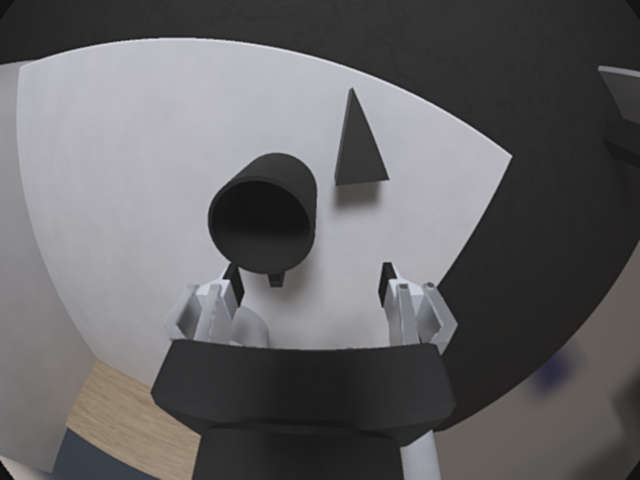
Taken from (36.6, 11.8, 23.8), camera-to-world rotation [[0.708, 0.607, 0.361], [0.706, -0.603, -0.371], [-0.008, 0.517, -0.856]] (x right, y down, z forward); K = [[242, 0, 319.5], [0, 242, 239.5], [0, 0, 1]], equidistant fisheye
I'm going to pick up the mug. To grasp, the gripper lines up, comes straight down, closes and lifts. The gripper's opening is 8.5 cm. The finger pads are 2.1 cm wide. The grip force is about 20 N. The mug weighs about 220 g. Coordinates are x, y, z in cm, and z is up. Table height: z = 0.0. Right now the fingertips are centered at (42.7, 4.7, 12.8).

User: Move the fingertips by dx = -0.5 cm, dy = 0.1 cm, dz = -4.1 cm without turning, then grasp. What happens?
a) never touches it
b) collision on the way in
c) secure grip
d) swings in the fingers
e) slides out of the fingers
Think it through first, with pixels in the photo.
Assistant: Open fingertips: (251, 238) and (365, 237)
Their height above the table: 8.7 cm
Way in: clear.
Between the pads: nothing. They close 0.3 cm short of it.
Answer: a

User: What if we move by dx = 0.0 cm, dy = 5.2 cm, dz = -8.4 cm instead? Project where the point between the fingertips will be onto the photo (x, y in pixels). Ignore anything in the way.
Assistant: (357, 178)

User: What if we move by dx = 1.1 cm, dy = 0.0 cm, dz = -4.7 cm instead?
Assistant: (322, 247)

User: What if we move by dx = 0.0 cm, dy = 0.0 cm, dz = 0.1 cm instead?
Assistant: (309, 279)

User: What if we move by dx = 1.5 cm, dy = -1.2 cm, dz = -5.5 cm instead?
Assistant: (315, 253)
